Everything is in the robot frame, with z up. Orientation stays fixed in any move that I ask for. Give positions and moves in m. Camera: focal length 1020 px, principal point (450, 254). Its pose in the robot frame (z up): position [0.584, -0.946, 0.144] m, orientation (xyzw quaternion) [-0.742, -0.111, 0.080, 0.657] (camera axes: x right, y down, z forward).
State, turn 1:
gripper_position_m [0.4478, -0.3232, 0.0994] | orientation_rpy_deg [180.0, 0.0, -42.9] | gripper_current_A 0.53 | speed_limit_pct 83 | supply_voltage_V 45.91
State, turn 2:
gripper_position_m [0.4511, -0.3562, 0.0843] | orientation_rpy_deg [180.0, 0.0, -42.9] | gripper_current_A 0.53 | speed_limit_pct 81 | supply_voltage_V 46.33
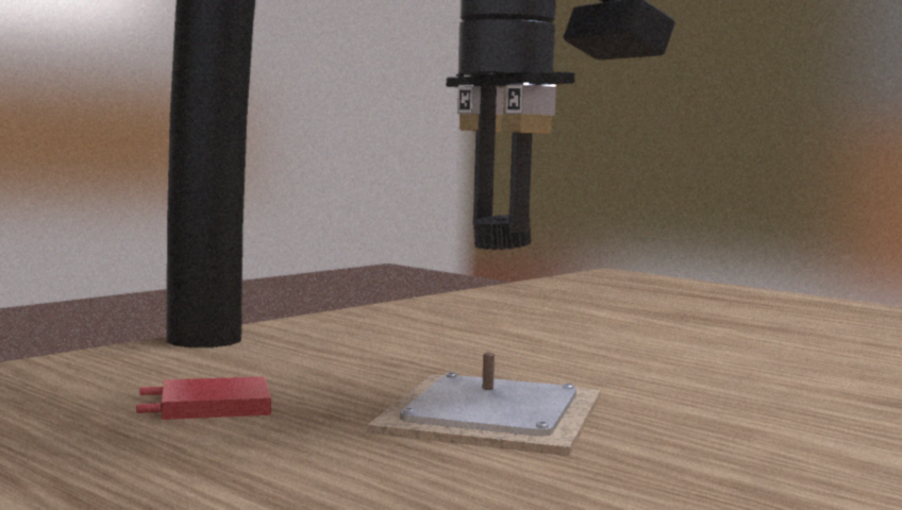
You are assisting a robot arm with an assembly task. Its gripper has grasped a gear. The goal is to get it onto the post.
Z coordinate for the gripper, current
0.0843 m

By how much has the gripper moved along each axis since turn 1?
[0.0033, -0.0330, -0.0151]
